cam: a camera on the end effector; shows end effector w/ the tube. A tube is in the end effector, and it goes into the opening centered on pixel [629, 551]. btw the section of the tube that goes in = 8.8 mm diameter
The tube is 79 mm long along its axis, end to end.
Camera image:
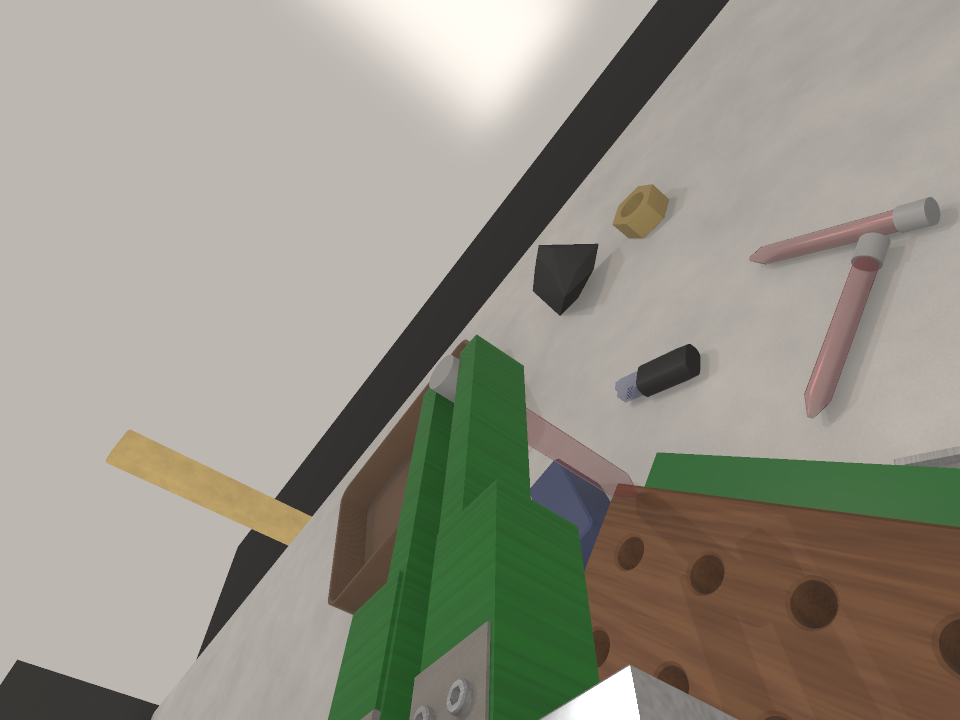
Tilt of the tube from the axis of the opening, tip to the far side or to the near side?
Far side
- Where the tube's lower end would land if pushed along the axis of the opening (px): [637, 496]
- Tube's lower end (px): [635, 495]

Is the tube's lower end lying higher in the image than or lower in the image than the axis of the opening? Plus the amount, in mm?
16.1 mm higher
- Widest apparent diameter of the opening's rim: 35 px
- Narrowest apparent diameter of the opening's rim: 24 px
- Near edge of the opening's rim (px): [639, 559]

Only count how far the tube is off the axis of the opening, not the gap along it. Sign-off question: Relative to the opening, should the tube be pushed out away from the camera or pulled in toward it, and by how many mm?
In toward the camera, 8.9 mm

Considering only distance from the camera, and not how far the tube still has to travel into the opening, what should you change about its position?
Move it closer to the camera
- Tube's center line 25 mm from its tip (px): [581, 460]
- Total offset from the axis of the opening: 18.4 mm
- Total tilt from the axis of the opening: 3°
